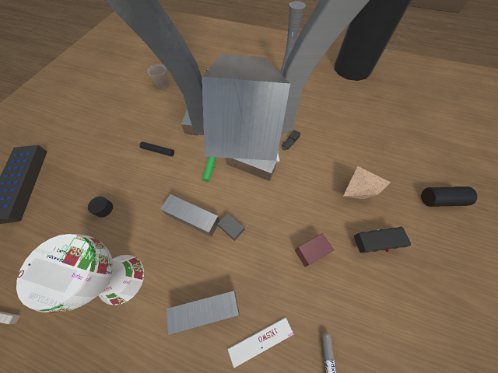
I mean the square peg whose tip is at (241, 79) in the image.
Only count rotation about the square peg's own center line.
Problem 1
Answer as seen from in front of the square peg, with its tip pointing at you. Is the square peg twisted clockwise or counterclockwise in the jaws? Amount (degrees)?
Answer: Counterclockwise, 6°
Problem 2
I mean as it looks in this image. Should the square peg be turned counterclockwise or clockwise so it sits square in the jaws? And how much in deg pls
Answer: Counterclockwise, 6°
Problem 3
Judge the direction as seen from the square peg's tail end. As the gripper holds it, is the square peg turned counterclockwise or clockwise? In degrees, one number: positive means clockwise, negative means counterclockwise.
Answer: +6
